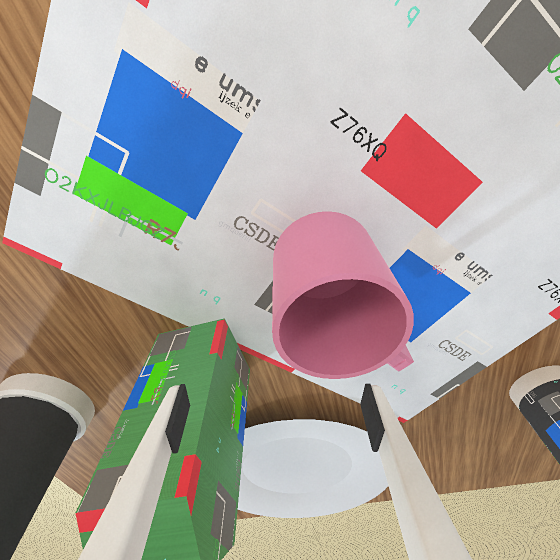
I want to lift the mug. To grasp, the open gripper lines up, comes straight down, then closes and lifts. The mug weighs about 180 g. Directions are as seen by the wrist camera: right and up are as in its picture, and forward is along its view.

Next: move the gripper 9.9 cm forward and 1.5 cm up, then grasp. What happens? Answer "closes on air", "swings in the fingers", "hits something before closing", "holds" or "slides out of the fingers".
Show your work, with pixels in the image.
Open fingertips: (230, 319) and (324, 319)
Their height above the table: 3.3 cm
Way in: a finger hits the mug at (334, 373).
Answer: hits something before closing
